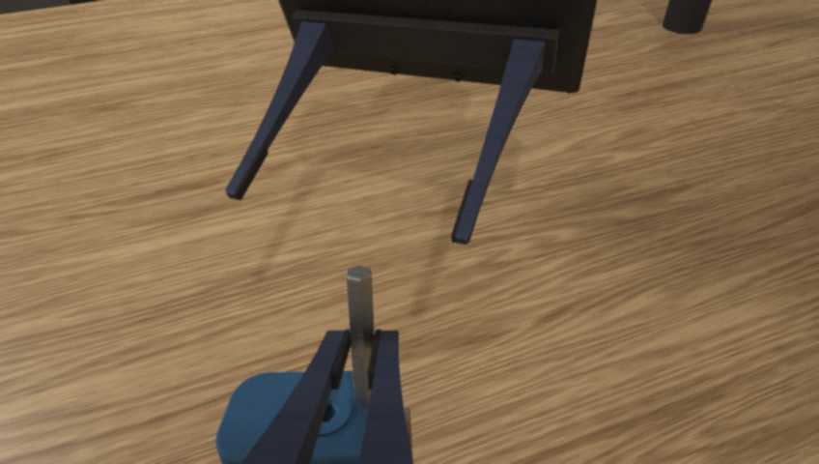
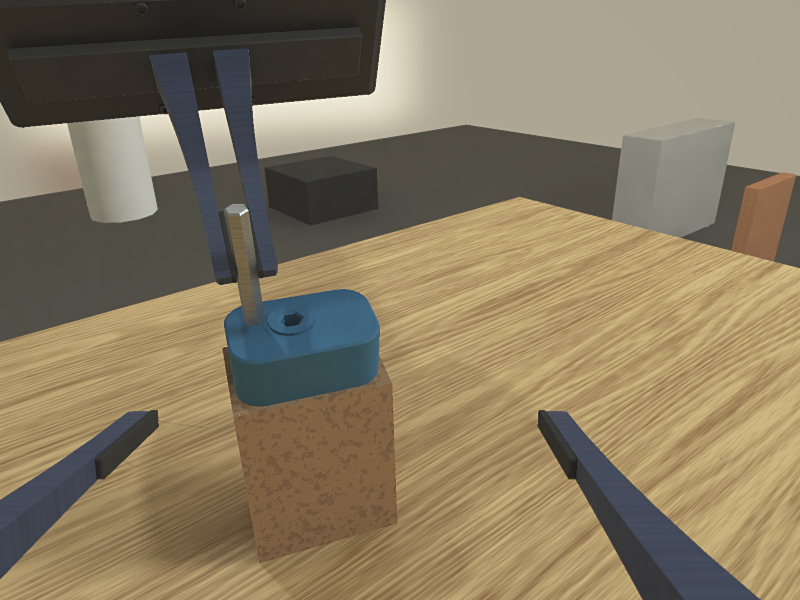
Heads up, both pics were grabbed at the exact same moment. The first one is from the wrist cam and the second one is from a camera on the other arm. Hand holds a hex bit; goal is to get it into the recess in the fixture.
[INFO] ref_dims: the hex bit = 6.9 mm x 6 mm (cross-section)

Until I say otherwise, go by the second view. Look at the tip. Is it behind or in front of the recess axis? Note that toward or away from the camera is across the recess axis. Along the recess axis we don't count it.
In front
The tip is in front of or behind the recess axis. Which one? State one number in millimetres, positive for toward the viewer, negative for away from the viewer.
2.1
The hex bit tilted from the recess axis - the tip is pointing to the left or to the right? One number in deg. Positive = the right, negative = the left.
1.4
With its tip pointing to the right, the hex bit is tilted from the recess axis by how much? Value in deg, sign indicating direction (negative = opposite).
1.4
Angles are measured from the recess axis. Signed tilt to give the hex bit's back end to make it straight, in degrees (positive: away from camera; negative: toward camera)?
+2.4°
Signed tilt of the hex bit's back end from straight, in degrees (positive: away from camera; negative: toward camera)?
-2.4°
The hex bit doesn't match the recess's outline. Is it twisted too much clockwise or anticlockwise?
clockwise
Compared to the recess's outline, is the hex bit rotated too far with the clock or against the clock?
with
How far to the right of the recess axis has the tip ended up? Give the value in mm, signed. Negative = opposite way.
-11.7
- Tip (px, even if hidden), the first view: (365, 401)
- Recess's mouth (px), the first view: (323, 411)
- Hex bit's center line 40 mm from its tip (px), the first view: (359, 281)
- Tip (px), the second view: (254, 320)
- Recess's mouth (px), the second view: (290, 318)
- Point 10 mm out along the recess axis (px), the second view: (288, 295)
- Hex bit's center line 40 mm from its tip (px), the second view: (237, 216)
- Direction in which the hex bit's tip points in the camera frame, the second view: [-0.04, 0.77, 0.64]
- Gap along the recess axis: 2.4 mm
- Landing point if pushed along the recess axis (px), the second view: (255, 326)
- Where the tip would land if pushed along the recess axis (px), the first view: (366, 407)
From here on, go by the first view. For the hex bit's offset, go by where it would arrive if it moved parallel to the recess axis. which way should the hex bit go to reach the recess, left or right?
left
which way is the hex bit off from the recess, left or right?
right
